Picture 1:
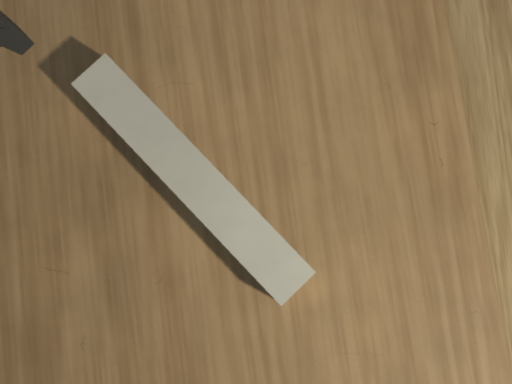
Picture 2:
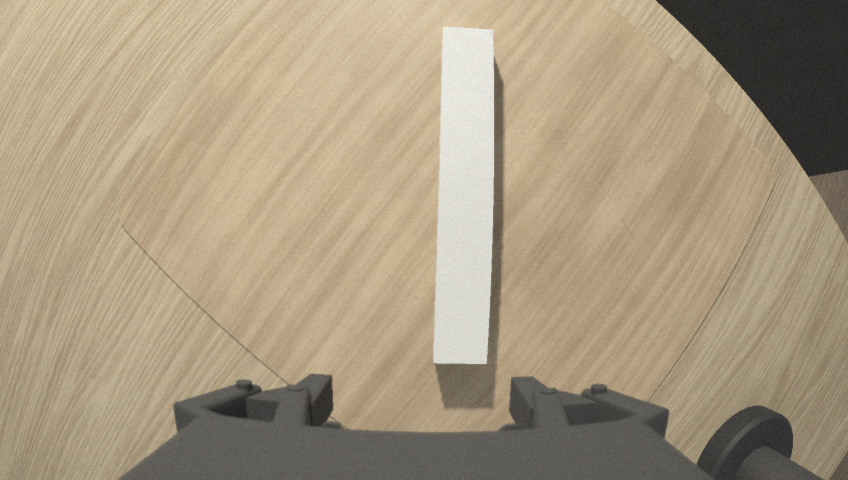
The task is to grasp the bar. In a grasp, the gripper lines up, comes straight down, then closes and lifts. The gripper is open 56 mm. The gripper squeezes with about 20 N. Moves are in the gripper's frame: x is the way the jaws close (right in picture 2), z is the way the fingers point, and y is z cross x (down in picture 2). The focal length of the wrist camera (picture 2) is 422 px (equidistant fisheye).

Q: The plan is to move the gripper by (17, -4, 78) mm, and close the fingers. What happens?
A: The fingers miss it, and close on air.

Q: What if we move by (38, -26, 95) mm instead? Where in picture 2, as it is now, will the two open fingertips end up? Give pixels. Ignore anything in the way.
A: (441, 285) and (544, 285)

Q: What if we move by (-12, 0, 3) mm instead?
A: (299, 387) and (471, 392)
